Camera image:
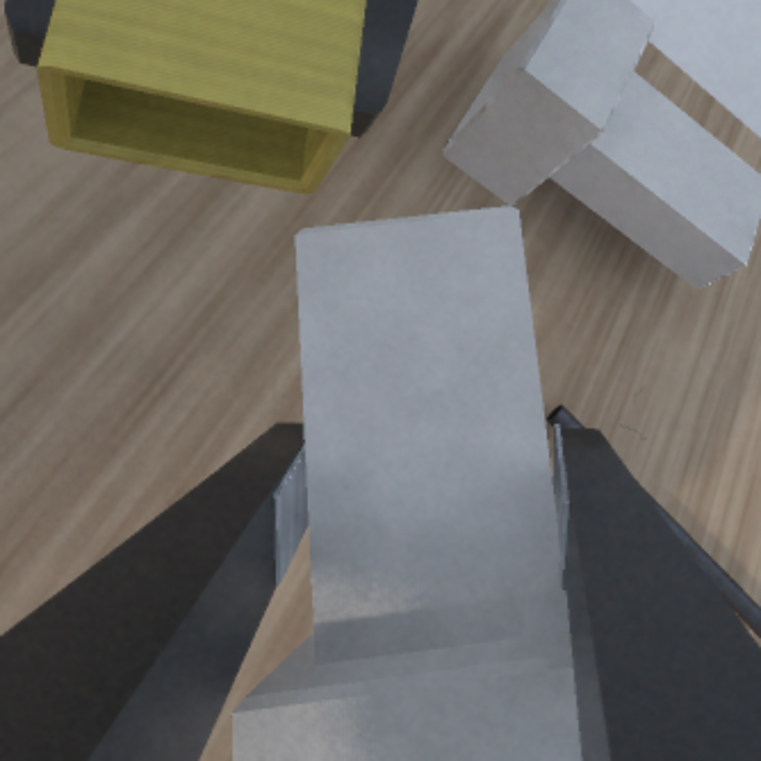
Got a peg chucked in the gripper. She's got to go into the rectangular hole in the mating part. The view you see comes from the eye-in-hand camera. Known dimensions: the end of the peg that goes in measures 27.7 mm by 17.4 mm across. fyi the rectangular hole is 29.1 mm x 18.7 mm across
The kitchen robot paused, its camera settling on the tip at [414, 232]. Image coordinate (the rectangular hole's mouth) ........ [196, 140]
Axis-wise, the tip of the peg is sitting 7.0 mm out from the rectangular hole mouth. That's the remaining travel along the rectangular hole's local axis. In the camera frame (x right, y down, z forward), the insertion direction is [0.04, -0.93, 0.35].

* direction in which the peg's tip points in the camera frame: [-0.12, -0.96, 0.27]
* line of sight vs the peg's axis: 75 degrees
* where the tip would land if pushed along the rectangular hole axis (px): [418, 184]
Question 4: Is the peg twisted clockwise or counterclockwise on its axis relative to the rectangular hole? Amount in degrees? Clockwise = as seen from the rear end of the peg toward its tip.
24 degrees counterclockwise
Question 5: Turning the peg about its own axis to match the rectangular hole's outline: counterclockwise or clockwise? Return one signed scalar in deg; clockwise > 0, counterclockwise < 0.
24
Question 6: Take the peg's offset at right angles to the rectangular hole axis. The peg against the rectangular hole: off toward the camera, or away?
away
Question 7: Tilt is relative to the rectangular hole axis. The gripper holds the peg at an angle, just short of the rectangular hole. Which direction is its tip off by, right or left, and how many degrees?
Left, 10 degrees
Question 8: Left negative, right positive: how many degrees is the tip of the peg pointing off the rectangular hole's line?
-10°
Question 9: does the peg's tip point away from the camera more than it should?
no
